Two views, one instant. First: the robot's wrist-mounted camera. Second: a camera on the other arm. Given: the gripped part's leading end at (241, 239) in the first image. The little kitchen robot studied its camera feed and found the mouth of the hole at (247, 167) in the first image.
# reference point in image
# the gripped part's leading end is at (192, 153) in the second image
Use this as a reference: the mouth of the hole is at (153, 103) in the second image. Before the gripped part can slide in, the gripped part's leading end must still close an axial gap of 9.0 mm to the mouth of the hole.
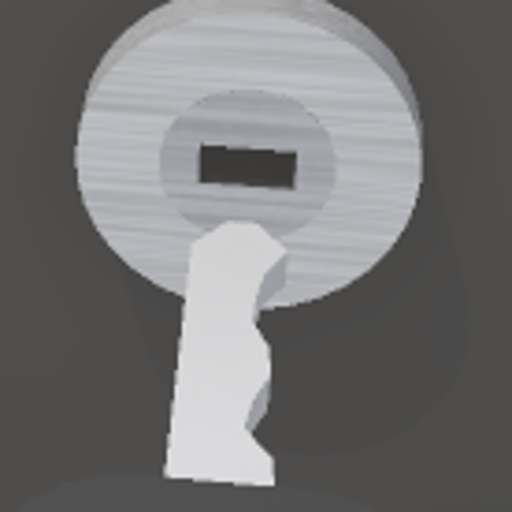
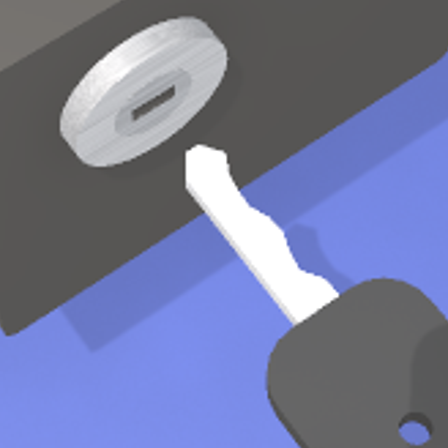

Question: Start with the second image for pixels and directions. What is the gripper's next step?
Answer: It's lined up and straight, so push it straight in.
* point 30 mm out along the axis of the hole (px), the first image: (224, 437)
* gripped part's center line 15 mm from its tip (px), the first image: (229, 375)
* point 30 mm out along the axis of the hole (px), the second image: (289, 275)
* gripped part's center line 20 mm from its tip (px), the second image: (284, 269)
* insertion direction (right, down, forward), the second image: [-0.59, -0.69, 0.41]
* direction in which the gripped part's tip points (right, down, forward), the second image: [-0.59, -0.69, 0.41]
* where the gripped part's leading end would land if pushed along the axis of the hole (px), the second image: (153, 103)
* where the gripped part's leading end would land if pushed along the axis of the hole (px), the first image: (247, 167)
